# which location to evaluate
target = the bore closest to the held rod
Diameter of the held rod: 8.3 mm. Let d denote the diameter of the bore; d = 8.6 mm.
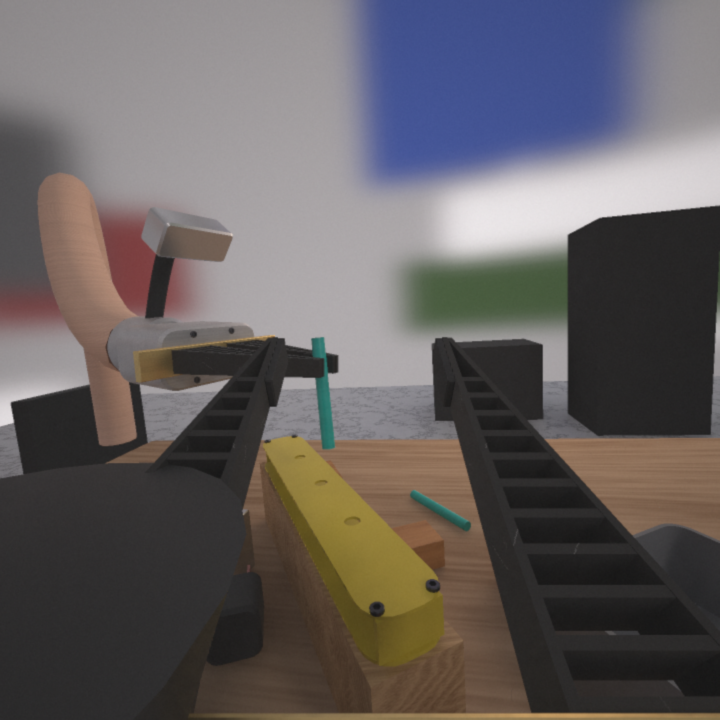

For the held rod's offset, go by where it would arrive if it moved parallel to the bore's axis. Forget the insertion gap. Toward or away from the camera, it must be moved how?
Away from the camera
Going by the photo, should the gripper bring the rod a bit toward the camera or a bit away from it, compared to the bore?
A bit away from the camera, 5.2 mm.
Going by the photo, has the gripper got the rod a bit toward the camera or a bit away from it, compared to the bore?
A bit toward the camera, 5.2 mm.
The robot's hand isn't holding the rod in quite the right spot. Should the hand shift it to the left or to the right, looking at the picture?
It should shift it to the left.
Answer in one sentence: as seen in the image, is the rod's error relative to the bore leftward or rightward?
Its error is rightward.
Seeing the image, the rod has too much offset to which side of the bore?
The right
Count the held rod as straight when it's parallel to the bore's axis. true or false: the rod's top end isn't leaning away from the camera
false
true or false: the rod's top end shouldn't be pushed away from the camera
true
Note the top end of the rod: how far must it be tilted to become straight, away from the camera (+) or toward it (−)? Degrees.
-7°
